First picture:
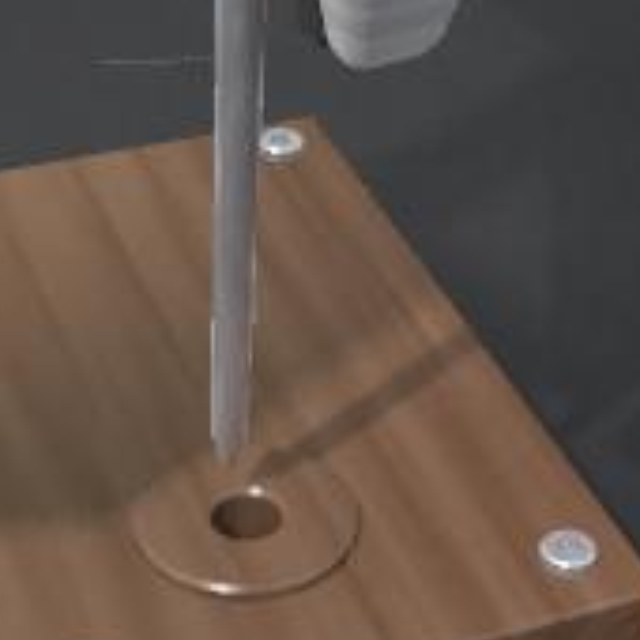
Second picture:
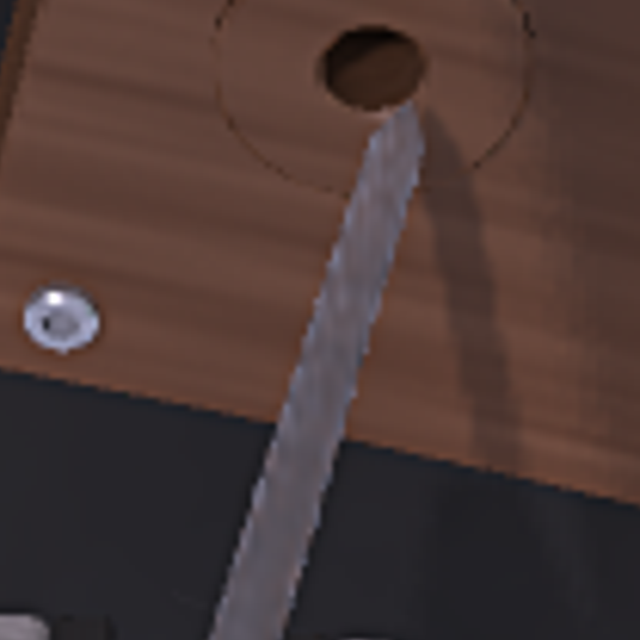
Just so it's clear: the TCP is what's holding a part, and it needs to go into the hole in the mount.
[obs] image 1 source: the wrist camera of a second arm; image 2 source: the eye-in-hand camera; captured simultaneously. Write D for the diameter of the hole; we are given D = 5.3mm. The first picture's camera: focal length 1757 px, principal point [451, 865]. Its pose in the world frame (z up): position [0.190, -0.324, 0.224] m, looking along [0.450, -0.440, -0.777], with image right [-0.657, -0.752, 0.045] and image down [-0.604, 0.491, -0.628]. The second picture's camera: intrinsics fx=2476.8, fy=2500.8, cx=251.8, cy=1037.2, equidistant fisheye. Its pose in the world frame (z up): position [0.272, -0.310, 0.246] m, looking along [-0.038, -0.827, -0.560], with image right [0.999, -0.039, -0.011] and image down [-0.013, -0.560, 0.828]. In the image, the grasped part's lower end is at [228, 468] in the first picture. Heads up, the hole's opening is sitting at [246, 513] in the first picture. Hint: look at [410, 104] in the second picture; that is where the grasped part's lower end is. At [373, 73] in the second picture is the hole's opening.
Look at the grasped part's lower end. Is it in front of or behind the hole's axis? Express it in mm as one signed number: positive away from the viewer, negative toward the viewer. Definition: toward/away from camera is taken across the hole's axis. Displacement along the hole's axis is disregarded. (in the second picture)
0
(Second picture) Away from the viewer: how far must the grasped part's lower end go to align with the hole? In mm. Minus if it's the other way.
0
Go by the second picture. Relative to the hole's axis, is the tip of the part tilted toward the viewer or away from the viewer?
away
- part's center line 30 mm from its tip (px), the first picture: [238, 128]
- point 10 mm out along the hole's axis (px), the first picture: [240, 401]
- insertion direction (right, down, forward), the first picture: [-0.04, 0.63, 0.78]
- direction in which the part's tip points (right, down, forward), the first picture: [-0.13, 0.47, 0.87]
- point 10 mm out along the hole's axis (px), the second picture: [378, 186]
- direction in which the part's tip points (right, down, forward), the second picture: [0.21, -0.78, 0.59]
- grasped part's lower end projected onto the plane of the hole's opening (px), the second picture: [408, 70]
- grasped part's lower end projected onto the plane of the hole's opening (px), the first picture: [230, 501]
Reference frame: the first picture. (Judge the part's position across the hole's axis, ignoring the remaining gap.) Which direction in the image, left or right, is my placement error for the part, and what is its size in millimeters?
Left, 1 mm
